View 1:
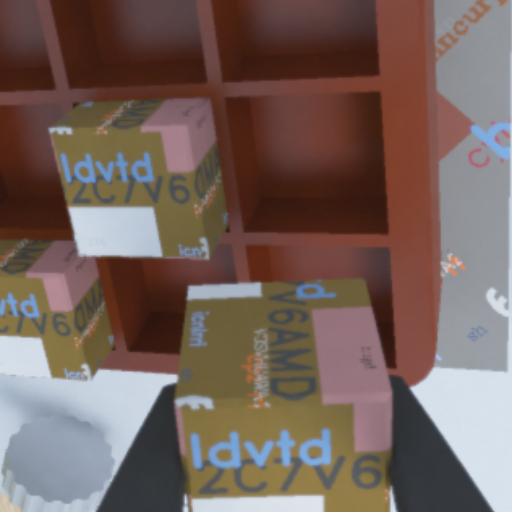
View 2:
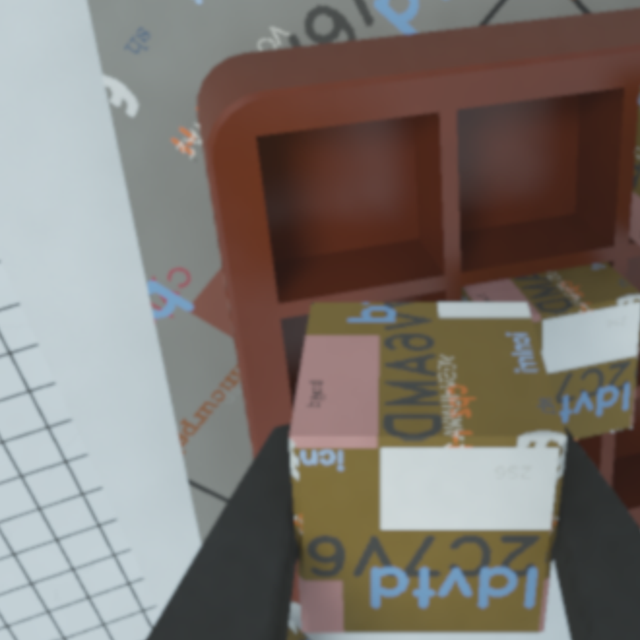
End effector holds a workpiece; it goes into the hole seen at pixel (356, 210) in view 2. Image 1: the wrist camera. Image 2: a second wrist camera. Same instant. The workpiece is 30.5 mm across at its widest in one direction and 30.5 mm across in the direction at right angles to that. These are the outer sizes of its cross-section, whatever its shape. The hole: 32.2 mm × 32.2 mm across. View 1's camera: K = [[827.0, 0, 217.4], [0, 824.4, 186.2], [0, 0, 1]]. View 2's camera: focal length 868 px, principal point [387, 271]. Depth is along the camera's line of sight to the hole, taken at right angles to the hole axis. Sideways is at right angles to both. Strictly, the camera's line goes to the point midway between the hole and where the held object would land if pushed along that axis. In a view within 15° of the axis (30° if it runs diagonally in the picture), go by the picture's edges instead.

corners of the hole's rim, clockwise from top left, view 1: [245, 244], [389, 247], [396, 369], [261, 360]
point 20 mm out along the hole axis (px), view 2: [383, 256]
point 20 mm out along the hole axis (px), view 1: [305, 361]
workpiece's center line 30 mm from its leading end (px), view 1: [286, 470]
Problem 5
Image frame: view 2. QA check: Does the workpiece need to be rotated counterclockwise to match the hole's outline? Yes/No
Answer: Yes
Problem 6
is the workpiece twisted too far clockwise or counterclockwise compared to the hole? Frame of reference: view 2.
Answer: clockwise
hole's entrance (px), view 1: [321, 307]
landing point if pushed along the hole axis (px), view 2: [363, 283]
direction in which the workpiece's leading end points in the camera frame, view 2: [0.00, -0.45, 0.89]
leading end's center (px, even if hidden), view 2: [417, 388]
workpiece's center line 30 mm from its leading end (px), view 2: [424, 531]
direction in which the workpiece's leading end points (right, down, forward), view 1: [0.04, -0.42, 0.91]
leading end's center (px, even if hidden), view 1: [279, 350]
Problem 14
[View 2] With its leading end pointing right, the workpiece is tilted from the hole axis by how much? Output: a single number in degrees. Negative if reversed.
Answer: +13
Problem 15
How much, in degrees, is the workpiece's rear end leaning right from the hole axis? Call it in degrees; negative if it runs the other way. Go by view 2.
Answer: -13
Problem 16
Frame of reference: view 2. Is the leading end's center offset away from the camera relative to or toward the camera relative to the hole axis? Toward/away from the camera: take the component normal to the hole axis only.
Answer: away
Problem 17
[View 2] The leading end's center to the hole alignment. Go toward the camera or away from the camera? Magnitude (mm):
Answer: toward, 13.8 mm
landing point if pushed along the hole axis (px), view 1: [315, 251]
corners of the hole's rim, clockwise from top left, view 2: [255, 136], [439, 111], [445, 275], [278, 304]
